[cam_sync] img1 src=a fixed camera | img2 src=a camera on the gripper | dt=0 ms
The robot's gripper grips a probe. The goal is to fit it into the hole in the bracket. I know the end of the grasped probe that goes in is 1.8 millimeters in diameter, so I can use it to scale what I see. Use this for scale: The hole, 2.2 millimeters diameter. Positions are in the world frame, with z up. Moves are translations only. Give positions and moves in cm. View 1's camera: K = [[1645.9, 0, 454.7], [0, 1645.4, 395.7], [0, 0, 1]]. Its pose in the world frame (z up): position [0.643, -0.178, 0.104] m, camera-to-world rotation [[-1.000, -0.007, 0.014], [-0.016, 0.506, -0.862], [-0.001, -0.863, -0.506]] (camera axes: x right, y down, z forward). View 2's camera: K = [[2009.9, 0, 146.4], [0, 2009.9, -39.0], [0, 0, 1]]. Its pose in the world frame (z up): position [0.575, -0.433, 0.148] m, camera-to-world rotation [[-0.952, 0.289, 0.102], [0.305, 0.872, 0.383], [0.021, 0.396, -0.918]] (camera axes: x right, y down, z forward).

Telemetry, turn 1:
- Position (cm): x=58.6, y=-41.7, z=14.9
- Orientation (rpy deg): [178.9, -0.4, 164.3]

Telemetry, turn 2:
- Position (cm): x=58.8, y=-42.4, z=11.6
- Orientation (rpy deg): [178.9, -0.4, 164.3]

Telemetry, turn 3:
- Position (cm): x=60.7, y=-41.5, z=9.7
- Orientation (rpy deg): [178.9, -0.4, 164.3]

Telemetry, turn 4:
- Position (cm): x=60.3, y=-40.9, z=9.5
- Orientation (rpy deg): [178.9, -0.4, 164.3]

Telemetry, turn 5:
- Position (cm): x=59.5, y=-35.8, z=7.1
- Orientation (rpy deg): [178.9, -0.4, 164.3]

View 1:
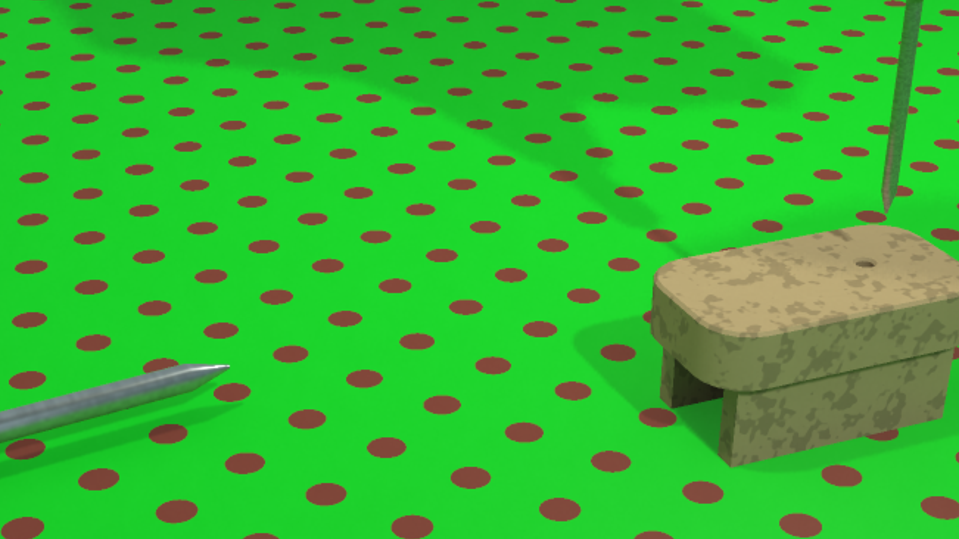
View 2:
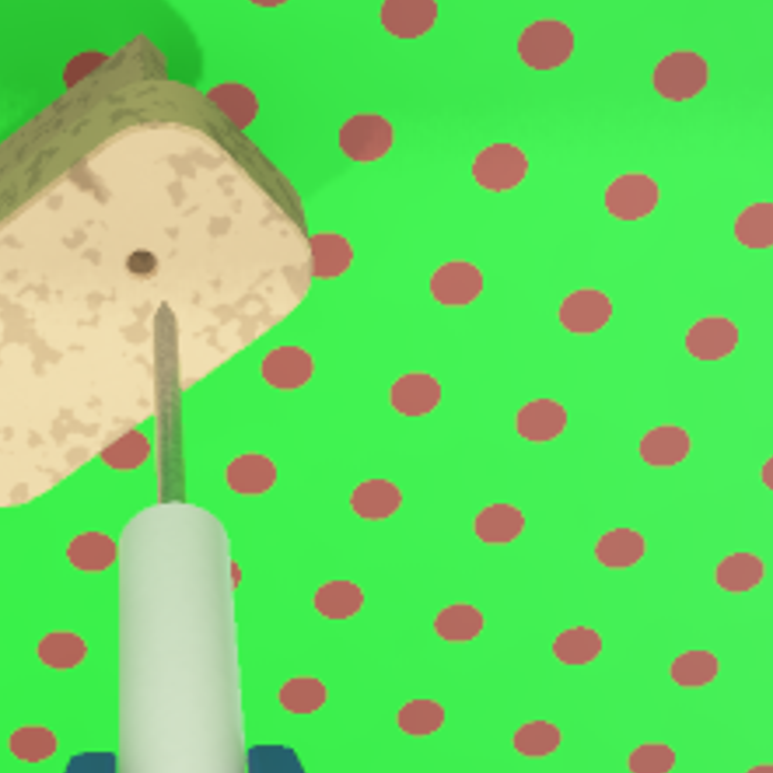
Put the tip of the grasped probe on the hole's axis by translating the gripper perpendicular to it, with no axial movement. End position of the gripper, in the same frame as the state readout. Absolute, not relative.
x=59.7, y=-35.8, z=7.1
